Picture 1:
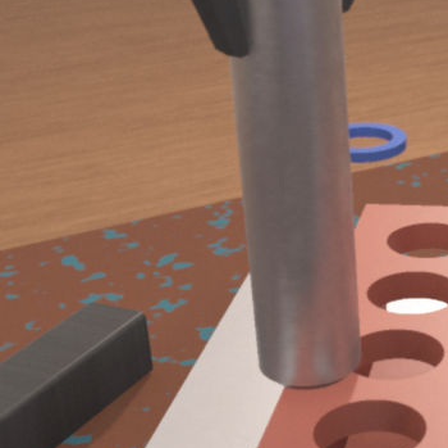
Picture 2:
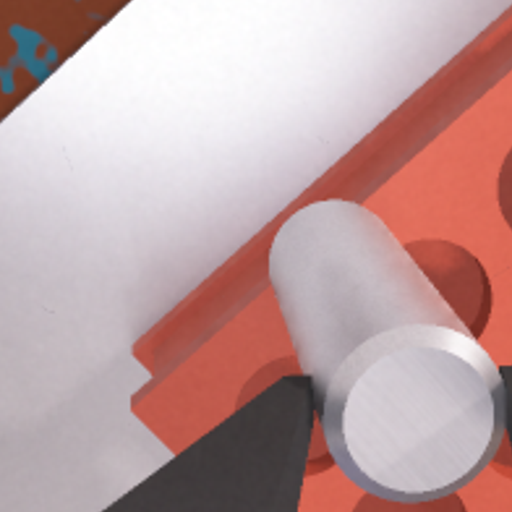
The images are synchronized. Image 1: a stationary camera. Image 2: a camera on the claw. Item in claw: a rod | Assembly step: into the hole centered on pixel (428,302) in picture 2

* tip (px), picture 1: [311, 368]
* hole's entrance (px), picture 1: [393, 353]
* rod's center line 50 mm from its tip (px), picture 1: [293, 139]
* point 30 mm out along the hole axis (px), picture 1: [388, 223]
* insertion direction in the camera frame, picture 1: [-0.01, 0.91, 0.42]
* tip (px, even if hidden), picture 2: [332, 261]
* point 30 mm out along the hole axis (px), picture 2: [464, 351]
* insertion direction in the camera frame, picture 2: [-0.13, -0.30, 0.95]
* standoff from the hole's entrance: 0.2 mm
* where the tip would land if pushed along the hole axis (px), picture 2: [331, 261]
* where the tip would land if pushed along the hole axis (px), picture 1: [311, 368]
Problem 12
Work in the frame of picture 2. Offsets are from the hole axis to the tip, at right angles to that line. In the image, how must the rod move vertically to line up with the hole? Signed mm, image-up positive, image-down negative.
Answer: -7.4 mm
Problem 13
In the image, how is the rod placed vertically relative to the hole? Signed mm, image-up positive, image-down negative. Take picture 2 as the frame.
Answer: +7.4 mm
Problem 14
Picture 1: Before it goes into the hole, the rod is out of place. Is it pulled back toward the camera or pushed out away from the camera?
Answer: Pulled back
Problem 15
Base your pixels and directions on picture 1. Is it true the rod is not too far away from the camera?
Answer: Yes
